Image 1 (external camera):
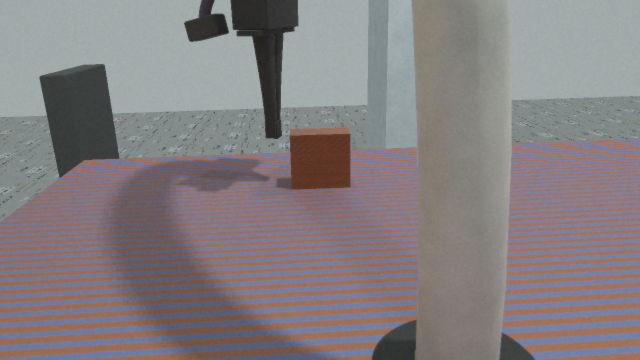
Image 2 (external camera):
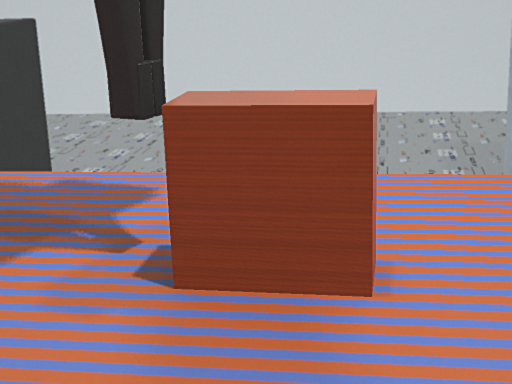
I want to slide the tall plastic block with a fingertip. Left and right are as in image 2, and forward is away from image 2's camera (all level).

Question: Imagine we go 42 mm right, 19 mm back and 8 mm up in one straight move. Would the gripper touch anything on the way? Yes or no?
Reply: Yes
